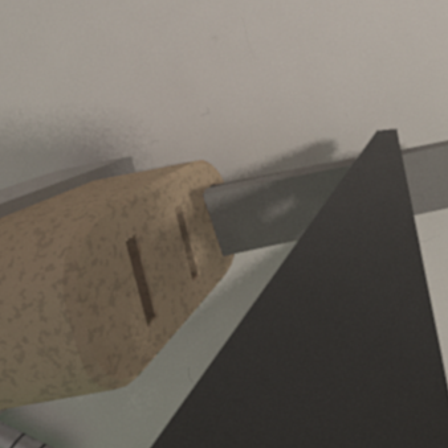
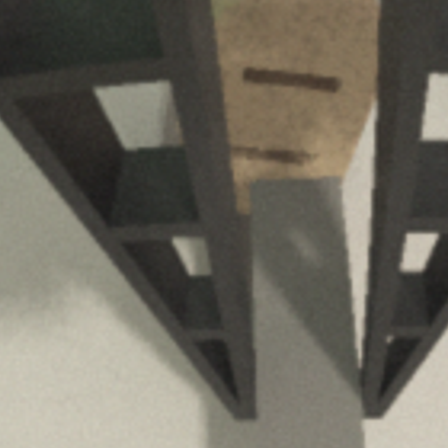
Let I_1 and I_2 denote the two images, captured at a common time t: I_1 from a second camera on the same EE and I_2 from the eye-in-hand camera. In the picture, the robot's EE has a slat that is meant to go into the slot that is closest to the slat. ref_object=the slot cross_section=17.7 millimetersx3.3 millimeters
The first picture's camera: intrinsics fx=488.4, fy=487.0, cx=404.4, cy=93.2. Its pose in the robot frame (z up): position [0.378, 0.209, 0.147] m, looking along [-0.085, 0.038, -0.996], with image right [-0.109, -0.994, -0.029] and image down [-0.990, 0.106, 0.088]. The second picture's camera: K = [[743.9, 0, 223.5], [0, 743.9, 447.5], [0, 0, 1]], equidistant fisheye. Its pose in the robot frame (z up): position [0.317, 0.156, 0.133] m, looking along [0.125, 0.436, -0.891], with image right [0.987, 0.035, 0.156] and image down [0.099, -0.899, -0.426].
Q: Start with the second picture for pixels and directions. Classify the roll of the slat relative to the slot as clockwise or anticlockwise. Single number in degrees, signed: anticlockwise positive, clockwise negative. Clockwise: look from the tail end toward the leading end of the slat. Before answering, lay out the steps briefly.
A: Across its leading end, its midline runs from (250, 184) to (339, 180)
Matched to the slot, that would run from (250, 177) to (338, 186)
So it's rolled about 15° anticlockwise
Final answer: +15
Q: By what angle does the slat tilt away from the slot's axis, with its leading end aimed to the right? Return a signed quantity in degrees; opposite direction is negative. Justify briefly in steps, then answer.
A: Leading end at (295, 181)
50 mm back along its center line: (310, 428)
If it were straight, that would be at (329, 411)
The difference has a component of 20.7 px to the left
At about 6.26 px/mm, that's 20.7 / 6.26 = 3.3 mm
Its tail end leans asin(3.3 / 50) = 4° that way, so its leading end points to the right
Final answer: +4
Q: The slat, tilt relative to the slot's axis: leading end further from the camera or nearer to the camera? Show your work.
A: If it were straight, the slat would be seen about 45° from end-on
It's seen about 53° from end-on
Its tail end leans 53 - 45 = 8° further from the camera, so its leading end points nearer to the camera
Final answer: nearer
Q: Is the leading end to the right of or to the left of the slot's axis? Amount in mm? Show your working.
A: Leading end at (295, 181), slot at (271, 156)
Gap along the axis ≈ 7.8 mm
Pushed straight in, it lands at (290, 154)
Its miss has a component of 19.1 px to the right
Scale that way ≈ 5.04 px/mm
Offset = 19.1 / 5.04 = 3.8 mm
Final answer: 3.8 mm right
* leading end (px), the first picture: (213, 223)
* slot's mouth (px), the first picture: (187, 242)
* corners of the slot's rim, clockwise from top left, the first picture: (175, 209), (182, 204), (199, 273), (193, 280)
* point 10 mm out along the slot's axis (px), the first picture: (227, 234)
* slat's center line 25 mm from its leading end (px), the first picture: (318, 201)
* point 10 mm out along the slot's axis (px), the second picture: (276, 191)
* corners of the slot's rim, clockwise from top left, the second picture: (228, 146), (316, 155), (312, 166), (226, 158)
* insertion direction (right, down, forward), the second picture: [-0.05, -0.90, 0.42]
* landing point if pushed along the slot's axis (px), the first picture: (182, 229)
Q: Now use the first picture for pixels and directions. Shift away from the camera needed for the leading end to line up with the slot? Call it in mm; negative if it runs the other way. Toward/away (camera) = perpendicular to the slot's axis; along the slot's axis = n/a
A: +2.0
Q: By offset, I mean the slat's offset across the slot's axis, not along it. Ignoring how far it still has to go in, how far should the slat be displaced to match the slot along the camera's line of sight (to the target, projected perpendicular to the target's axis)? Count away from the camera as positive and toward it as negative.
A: +2.0 mm
